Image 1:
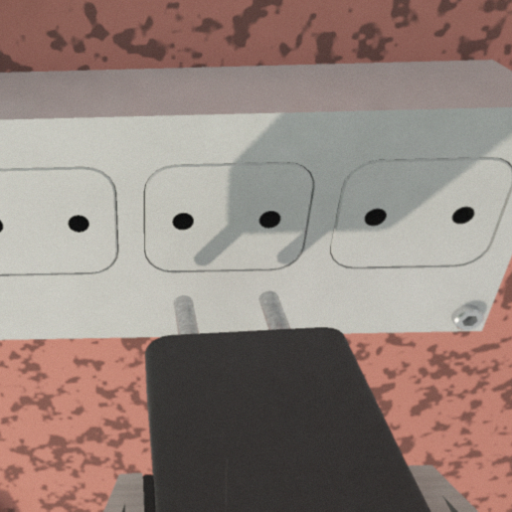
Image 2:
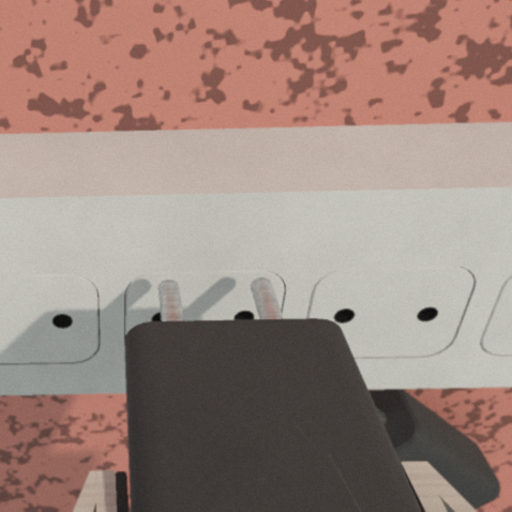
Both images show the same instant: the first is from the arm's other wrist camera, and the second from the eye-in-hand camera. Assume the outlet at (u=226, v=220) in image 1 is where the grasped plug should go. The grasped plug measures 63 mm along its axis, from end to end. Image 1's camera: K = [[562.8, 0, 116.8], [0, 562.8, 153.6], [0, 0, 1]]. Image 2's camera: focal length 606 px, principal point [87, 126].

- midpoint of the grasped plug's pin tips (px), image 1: [225, 298]
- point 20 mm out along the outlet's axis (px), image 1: [244, 283]
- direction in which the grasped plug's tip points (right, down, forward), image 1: [-0.02, -0.48, 0.87]
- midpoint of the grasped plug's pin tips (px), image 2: [214, 284]
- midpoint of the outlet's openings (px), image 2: [202, 318]
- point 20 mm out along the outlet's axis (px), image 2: [219, 394]
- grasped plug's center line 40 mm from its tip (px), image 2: [256, 474]
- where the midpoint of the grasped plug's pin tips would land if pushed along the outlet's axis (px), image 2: [208, 263]
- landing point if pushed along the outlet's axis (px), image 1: [220, 279]

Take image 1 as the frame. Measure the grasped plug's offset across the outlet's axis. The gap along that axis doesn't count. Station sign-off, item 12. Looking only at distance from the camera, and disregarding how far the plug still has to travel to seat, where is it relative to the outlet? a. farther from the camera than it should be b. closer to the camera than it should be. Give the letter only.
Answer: a

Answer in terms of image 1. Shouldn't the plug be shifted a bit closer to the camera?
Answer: Yes

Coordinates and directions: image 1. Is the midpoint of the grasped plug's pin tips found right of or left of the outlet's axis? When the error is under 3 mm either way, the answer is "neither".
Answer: left

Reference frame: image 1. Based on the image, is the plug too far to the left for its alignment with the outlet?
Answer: Yes

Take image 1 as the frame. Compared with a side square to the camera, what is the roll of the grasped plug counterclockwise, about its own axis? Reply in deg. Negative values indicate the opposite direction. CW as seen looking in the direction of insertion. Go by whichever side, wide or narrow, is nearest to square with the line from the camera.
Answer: -13
